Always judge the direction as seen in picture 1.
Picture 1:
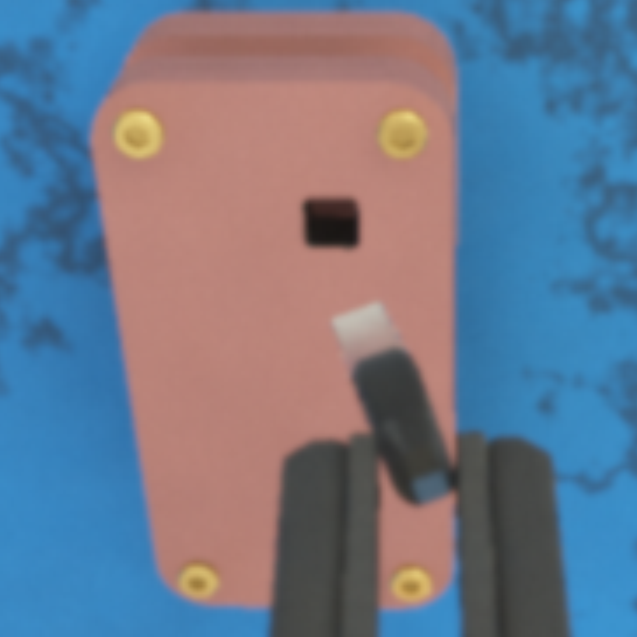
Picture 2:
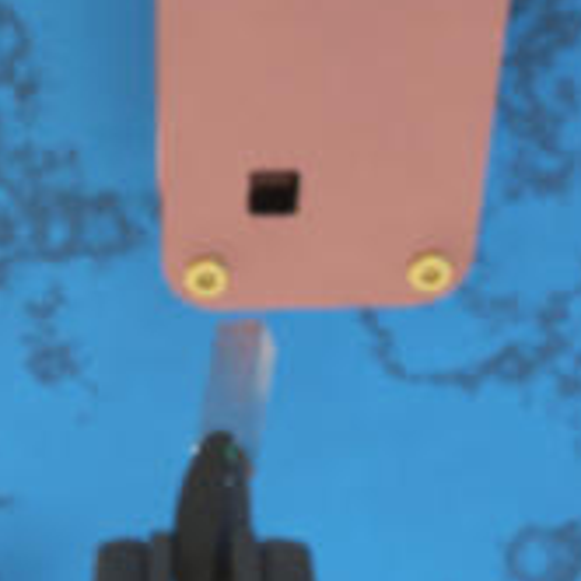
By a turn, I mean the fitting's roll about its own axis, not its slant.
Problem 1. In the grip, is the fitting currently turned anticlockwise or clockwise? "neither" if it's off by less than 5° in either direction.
Anticlockwise
